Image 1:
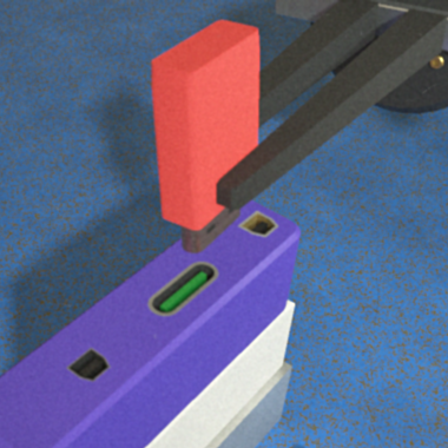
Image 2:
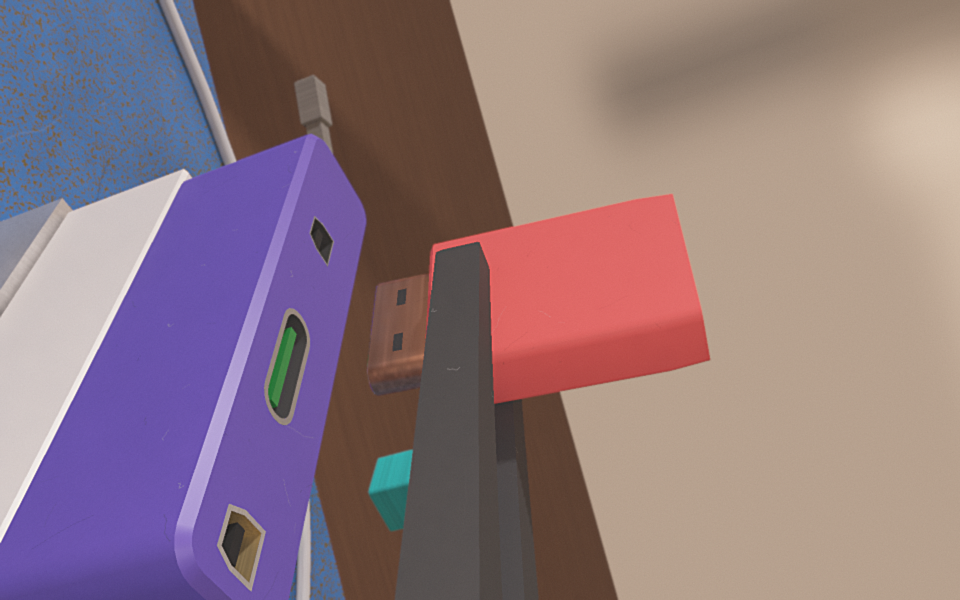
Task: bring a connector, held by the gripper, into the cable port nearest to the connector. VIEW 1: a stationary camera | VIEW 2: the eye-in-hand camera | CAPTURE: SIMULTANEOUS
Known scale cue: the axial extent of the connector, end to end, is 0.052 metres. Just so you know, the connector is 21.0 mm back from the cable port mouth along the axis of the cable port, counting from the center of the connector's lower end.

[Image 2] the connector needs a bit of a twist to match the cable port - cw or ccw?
cw
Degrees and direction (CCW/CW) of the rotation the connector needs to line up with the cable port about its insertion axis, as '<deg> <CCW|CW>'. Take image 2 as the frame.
4 CW
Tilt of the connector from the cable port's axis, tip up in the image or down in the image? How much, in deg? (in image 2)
5° up
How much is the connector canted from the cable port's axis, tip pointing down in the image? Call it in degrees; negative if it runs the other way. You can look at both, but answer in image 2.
-5
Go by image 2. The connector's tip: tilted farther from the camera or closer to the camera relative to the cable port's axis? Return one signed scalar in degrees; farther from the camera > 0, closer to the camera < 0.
-4
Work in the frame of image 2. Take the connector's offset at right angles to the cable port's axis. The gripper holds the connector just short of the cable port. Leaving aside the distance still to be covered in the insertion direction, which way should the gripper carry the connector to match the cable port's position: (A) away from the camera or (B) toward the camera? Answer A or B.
A
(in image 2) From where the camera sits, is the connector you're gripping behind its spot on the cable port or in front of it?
In front
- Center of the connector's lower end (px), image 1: [212, 230]
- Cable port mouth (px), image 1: [184, 287]
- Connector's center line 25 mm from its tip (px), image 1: [209, 150]
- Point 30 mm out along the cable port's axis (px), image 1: [188, 207]
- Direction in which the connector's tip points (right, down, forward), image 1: [0.02, 0.76, 0.65]
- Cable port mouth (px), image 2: [288, 364]
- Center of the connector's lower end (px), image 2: [378, 337]
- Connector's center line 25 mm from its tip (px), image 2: [521, 308]
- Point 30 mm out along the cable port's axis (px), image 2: [438, 319]
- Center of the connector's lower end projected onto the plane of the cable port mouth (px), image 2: [270, 370]
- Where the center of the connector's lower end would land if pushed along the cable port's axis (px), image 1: [207, 284]
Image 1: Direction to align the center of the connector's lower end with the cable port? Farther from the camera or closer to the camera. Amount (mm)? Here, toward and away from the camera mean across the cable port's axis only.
2.0 mm closer
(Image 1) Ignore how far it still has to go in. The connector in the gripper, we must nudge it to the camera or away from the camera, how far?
To the camera, 2.0 mm.
